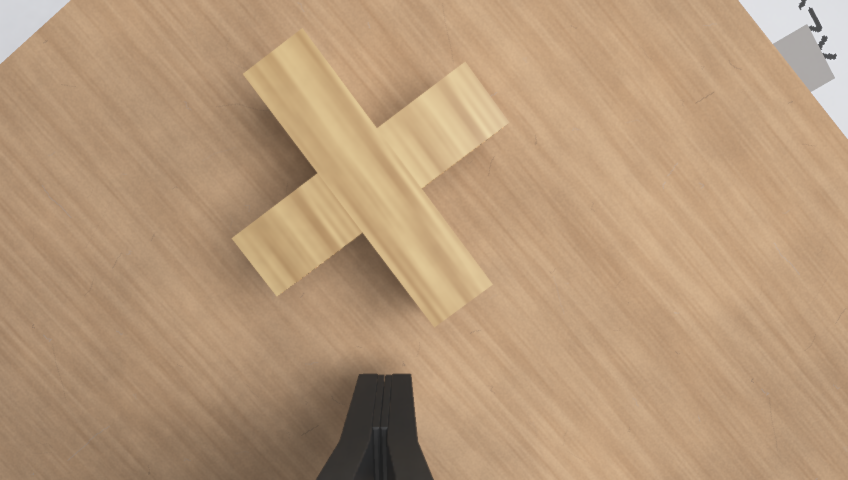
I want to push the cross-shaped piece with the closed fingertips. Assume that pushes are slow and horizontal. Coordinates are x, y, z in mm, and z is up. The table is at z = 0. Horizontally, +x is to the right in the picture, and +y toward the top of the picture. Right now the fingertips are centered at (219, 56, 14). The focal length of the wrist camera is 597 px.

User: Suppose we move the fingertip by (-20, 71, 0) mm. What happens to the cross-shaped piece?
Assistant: It slides, and turns clockwise by about 40° (seen from above).
